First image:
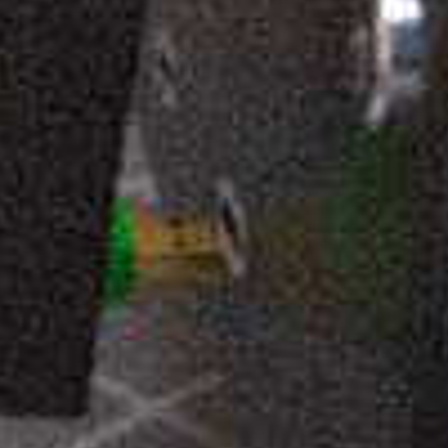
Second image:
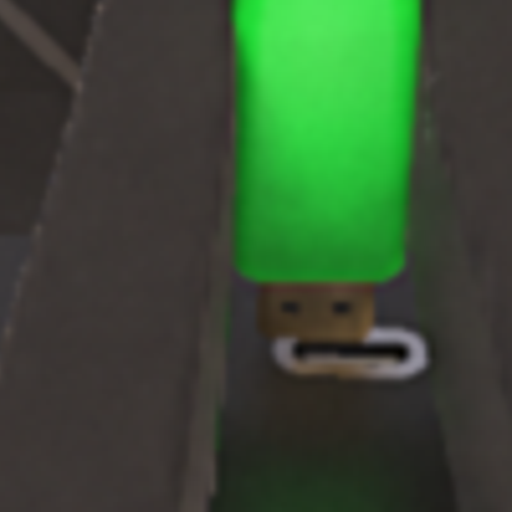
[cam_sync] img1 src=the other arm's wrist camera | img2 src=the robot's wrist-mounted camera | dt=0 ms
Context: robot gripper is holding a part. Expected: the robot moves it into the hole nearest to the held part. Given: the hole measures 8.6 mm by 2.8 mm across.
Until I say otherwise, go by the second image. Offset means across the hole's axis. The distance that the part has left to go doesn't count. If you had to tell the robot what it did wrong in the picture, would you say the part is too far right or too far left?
I'd say it's too far left.
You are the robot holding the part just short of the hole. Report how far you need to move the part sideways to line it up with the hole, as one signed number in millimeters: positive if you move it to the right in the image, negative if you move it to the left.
+2.7 mm
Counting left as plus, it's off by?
2.7 mm
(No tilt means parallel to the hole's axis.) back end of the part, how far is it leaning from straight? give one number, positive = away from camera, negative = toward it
-4°
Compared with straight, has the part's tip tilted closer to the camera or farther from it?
Farther from the camera.
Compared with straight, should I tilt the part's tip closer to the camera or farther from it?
Closer to the camera.
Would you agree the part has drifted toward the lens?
No
